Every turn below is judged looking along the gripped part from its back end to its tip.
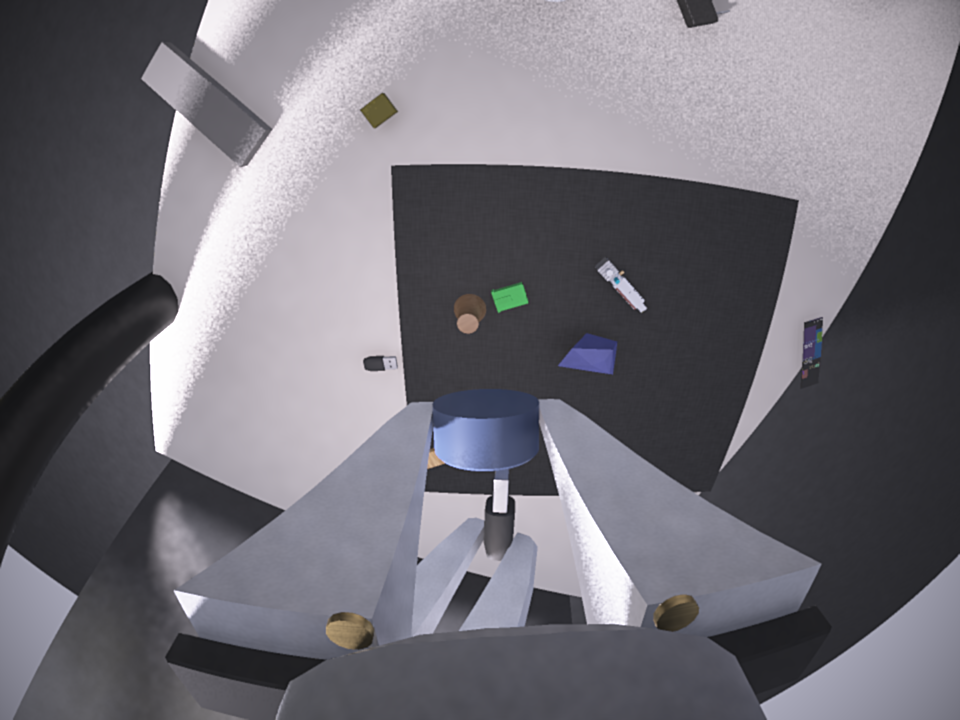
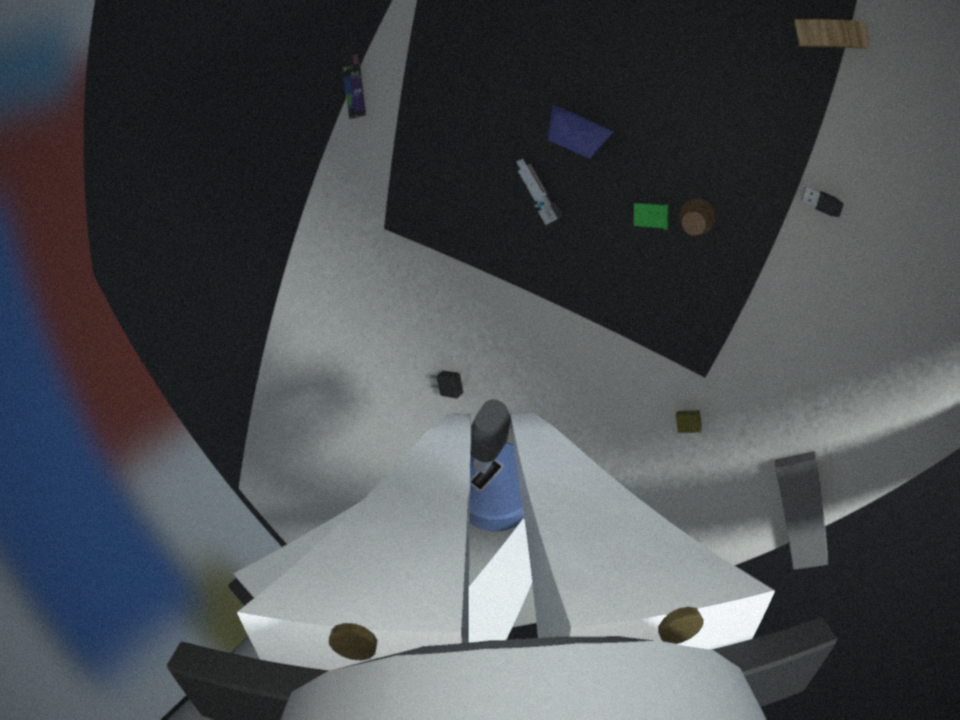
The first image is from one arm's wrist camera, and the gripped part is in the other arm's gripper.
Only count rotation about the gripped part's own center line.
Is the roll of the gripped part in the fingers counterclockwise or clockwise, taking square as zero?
Clockwise
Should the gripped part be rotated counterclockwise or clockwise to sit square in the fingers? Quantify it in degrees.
Counterclockwise, 31°
